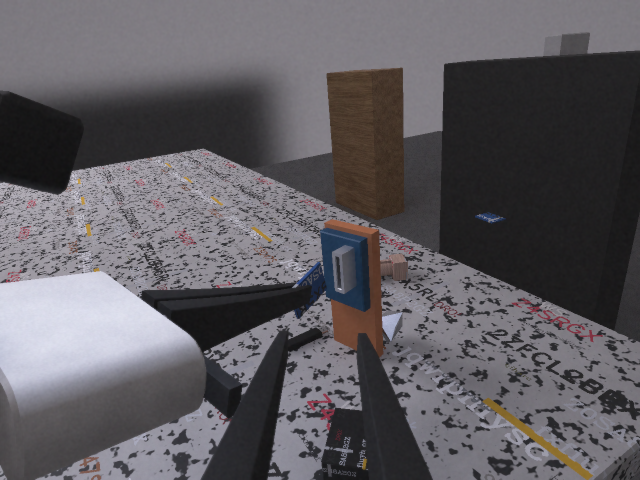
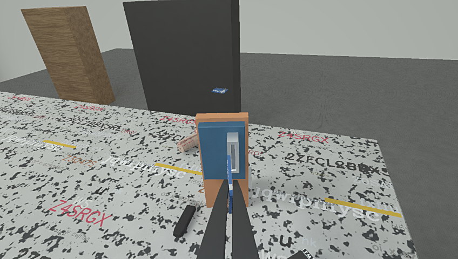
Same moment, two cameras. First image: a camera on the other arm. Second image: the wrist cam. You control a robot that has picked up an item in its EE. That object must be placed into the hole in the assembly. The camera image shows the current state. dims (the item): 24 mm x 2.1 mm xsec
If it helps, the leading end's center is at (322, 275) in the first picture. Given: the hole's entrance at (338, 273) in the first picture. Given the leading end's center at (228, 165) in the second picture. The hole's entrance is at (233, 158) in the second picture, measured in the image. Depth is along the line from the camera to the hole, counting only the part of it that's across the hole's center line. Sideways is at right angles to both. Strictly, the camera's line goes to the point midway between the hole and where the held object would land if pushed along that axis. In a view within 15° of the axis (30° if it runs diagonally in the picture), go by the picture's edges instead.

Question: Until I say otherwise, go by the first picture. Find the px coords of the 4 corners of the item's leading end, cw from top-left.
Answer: (318, 261), (320, 262), (327, 288), (324, 287)
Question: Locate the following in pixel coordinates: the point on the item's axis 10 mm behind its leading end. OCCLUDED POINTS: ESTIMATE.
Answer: (314, 284)
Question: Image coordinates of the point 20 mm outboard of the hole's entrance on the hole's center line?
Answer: (318, 284)
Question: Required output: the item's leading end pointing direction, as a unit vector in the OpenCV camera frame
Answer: [0.59, -0.56, 0.58]
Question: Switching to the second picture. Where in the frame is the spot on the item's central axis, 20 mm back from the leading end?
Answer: (229, 188)
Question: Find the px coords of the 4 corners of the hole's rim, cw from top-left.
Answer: (230, 145), (234, 145), (235, 170), (232, 170)
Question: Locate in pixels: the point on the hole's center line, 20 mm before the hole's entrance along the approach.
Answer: (232, 175)
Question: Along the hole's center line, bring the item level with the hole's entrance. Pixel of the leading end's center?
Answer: (229, 155)
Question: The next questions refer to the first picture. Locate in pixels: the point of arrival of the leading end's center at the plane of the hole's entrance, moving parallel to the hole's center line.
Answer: (334, 268)
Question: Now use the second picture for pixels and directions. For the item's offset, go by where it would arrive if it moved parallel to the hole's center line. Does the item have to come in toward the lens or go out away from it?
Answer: out
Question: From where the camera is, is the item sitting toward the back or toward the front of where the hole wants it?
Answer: front
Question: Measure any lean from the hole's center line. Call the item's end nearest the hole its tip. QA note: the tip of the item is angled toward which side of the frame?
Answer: Left
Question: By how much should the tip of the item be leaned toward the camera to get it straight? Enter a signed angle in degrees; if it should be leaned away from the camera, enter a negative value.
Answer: -14°
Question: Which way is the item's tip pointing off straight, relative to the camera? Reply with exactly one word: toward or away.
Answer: toward
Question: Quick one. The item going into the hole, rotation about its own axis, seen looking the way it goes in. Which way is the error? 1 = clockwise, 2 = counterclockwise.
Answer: 1
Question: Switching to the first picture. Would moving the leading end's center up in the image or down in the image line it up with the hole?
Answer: Down
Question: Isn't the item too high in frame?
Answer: Yes
